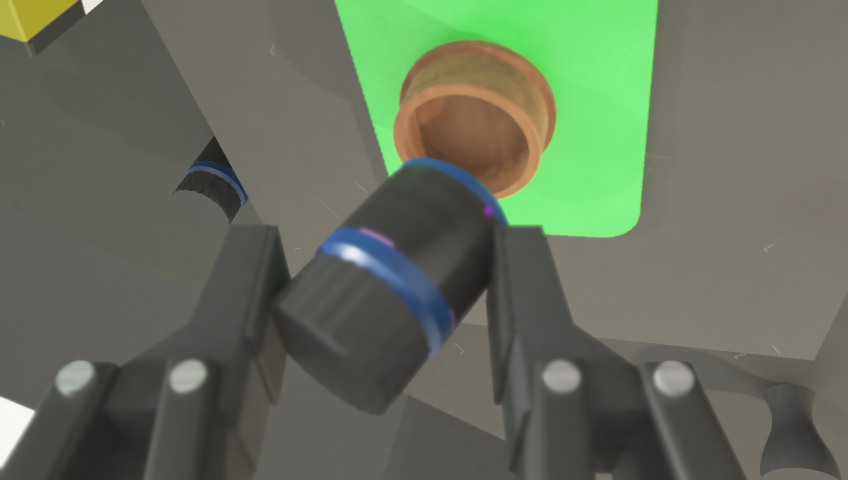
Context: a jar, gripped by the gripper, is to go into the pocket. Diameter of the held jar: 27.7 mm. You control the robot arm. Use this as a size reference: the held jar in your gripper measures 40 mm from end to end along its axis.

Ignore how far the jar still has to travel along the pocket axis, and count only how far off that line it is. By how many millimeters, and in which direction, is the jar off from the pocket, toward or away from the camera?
13.2 mm toward the camera
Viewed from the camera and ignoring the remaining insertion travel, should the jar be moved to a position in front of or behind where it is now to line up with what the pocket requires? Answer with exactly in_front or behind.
behind
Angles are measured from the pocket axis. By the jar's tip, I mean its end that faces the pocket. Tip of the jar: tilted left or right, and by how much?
Right by 19.7°
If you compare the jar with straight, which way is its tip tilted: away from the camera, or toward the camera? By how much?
Toward the camera, 7.0 degrees
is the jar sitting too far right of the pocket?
yes
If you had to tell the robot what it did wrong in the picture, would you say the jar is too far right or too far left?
I'd say it's too far right.
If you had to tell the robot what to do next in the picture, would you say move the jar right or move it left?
I'd say move it left.
